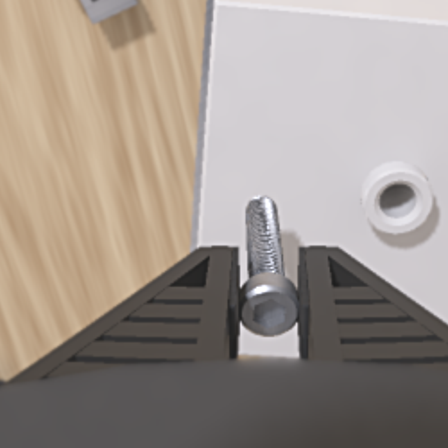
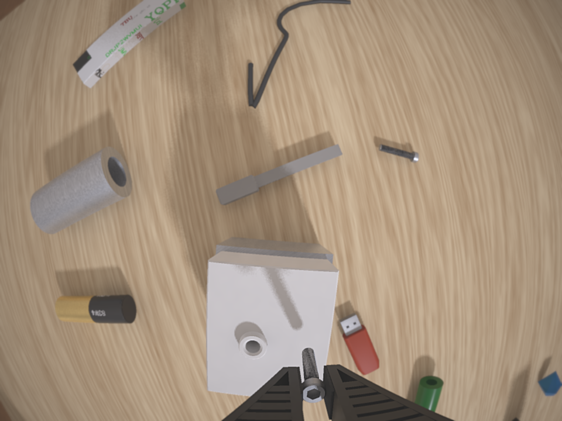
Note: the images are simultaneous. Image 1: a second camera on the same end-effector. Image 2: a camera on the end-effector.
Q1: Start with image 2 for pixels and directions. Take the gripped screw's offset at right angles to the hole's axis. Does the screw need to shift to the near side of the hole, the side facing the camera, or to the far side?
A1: near
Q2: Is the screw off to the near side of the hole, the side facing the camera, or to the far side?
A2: far
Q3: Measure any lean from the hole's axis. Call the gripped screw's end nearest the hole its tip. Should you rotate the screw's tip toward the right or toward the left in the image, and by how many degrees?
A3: Toward the left, 2°
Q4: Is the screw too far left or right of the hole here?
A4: right
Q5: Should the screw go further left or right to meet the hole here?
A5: left
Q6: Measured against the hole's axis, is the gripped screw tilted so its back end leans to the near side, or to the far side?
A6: Near side
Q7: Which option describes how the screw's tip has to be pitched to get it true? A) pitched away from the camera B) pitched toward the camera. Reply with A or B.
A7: B
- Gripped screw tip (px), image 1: [261, 209]
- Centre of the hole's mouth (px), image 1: [398, 203]
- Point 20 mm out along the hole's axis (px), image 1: [419, 262]
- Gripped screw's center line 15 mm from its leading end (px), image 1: [265, 258]
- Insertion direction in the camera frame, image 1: [0.00, -0.26, 0.96]
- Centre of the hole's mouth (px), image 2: [252, 347]
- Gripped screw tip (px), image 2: [308, 352]
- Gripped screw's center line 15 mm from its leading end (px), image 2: [310, 371]
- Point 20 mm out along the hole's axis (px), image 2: [247, 374]
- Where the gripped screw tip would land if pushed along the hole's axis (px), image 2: [307, 348]
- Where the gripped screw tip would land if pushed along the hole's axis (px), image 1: [261, 200]
